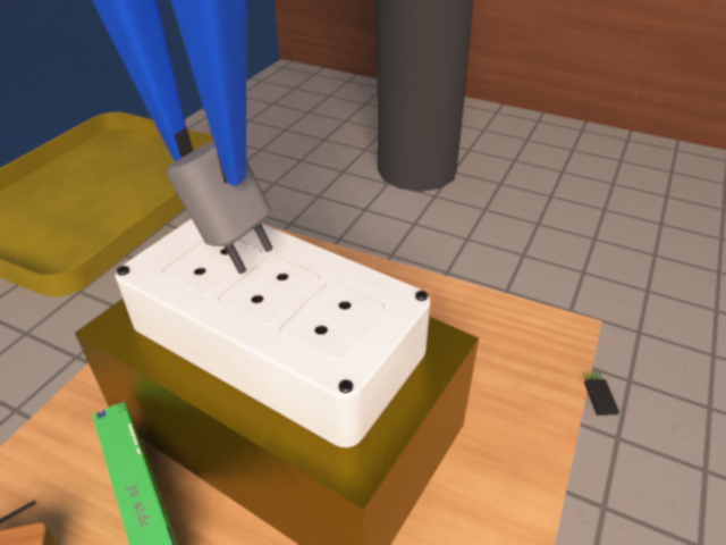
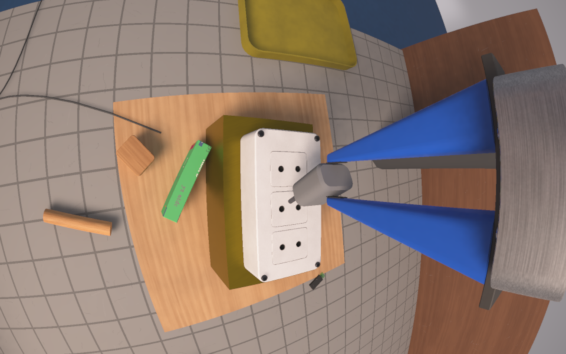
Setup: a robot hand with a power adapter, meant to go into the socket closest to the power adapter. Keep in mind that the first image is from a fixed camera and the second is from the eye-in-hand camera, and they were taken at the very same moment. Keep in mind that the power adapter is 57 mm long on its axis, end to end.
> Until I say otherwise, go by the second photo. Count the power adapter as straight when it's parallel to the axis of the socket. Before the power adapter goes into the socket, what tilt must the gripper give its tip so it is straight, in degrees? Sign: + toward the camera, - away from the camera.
+6.5°
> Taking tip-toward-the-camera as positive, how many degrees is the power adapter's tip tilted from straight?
-6.5 degrees
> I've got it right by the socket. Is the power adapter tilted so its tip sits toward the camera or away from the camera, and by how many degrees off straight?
Tip away from the camera, 6.5°
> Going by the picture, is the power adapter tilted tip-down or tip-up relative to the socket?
tip-down
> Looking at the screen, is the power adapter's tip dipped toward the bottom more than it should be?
Yes
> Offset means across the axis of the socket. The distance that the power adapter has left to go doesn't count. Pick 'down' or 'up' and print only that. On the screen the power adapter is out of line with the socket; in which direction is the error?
up
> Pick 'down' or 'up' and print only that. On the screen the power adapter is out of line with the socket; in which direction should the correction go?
down
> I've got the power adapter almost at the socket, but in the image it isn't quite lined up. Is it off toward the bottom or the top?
top
